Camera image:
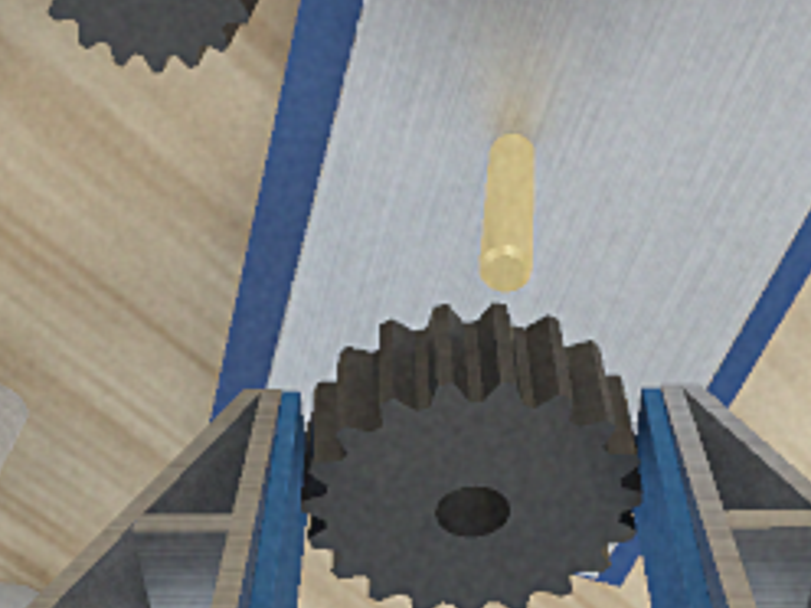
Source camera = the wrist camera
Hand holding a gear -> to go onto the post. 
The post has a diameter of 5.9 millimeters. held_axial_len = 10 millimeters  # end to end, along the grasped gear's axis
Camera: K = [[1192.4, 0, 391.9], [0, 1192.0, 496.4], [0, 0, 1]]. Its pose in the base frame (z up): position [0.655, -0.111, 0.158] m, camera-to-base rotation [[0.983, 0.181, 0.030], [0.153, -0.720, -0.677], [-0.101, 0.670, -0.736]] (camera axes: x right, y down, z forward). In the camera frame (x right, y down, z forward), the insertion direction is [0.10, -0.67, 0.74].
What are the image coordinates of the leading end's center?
(466, 431)
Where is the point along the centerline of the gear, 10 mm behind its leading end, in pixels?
(472, 508)
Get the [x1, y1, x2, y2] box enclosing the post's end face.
[485, 255, 525, 289]
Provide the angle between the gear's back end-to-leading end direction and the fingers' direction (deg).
5 degrees
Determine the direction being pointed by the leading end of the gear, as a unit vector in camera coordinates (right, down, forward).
[-0.01, -0.72, 0.69]
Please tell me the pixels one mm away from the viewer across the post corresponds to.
7.9
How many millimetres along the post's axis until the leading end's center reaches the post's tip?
27.0 mm
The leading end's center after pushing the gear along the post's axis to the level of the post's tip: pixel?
(480, 279)
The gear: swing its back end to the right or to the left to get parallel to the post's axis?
left
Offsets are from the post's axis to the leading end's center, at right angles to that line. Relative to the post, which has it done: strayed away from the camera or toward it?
away
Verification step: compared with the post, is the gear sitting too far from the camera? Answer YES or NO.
YES
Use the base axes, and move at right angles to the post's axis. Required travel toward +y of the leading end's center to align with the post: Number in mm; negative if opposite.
+1.4
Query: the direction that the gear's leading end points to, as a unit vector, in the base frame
[-0.12, 0.05, -0.99]
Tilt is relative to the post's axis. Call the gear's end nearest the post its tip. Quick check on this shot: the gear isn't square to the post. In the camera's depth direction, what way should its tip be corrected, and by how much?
Away from the camera, 4°
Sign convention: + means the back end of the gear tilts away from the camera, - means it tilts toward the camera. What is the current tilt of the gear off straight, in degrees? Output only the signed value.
+4
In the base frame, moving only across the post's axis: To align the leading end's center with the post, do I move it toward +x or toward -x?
+x
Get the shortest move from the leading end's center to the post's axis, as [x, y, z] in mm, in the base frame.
[2.5, 1.4, 0.0]
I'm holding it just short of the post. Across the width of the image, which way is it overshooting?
To the left.
